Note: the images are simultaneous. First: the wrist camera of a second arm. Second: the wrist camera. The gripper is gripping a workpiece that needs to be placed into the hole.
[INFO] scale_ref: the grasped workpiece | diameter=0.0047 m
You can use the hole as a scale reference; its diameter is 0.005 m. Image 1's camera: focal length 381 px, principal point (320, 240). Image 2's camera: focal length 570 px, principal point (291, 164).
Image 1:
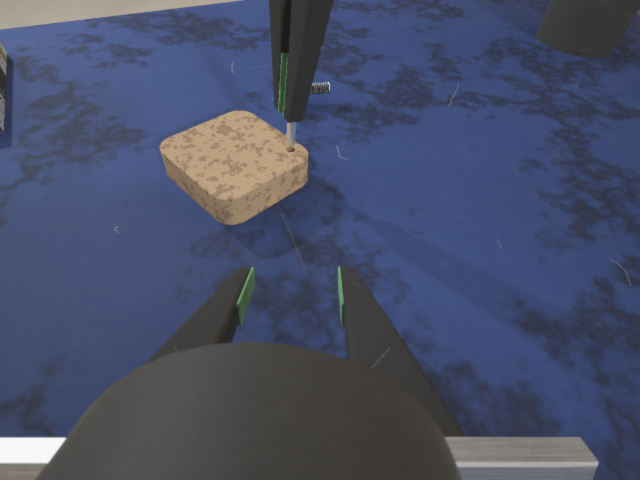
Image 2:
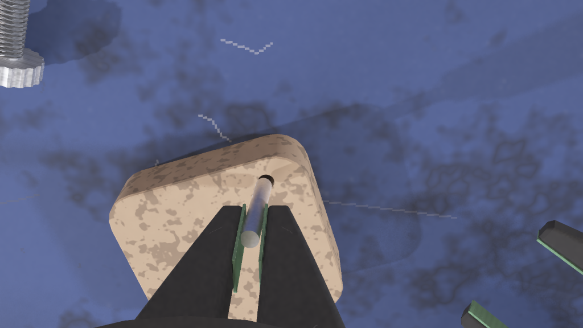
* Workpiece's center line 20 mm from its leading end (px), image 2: (255, 215)
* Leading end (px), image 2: (263, 185)
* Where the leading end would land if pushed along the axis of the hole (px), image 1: (290, 148)
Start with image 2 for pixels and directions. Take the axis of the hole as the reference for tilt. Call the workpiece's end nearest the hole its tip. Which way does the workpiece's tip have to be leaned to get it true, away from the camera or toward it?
Toward
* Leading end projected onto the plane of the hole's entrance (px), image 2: (264, 180)
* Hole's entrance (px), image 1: (290, 149)
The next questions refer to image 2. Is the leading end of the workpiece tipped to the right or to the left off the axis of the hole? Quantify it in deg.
Right, 4°
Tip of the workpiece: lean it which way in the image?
Left
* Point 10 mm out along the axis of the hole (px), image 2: (264, 198)
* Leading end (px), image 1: (290, 144)
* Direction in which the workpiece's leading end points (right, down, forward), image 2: [0.06, -0.36, 0.93]
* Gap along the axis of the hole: 2.9 mm
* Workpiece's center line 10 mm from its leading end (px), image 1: (291, 126)
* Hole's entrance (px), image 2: (266, 181)
